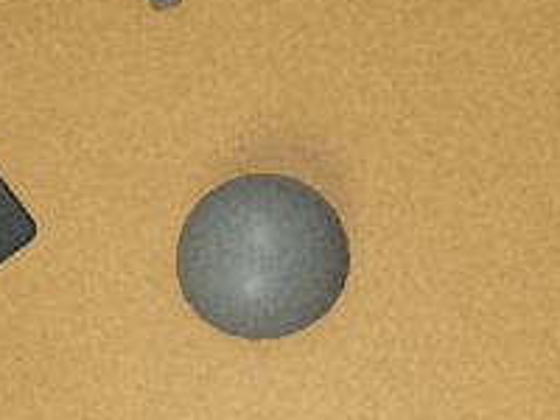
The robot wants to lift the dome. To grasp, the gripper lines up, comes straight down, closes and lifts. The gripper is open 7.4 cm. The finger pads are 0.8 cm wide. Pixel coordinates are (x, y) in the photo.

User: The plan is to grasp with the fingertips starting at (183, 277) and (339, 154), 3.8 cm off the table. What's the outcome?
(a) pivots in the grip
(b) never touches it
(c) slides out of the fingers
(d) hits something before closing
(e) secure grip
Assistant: b
